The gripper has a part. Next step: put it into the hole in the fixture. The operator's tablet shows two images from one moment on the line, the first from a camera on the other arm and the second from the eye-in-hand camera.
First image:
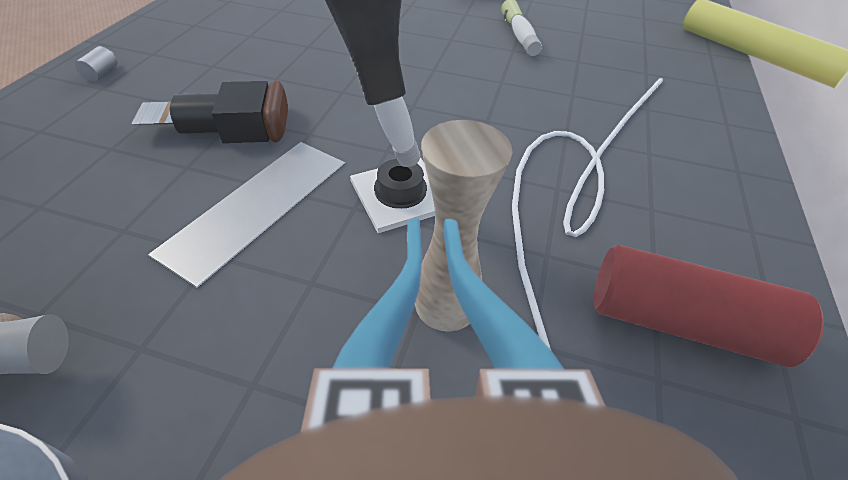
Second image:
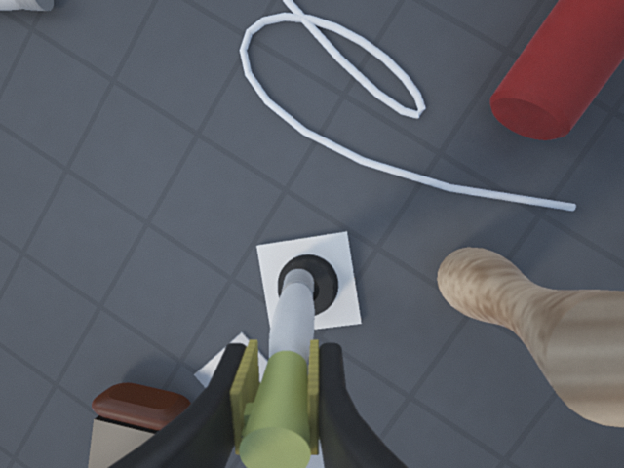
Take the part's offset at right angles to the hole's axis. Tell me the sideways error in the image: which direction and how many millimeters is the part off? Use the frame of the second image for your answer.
Left, 1.4 mm
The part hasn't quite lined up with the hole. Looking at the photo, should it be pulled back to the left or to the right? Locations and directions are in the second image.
It should be pulled back to the right.
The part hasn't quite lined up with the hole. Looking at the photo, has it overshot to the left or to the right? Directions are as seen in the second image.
It has overshot to the left.
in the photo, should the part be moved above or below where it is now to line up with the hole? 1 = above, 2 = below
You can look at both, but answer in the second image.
2
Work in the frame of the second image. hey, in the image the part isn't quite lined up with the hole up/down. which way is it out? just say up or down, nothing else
up
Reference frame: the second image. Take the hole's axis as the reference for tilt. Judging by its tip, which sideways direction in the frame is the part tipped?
Left
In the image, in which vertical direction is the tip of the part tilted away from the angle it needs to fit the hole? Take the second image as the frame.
Up
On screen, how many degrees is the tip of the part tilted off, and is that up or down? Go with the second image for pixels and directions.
17°, up
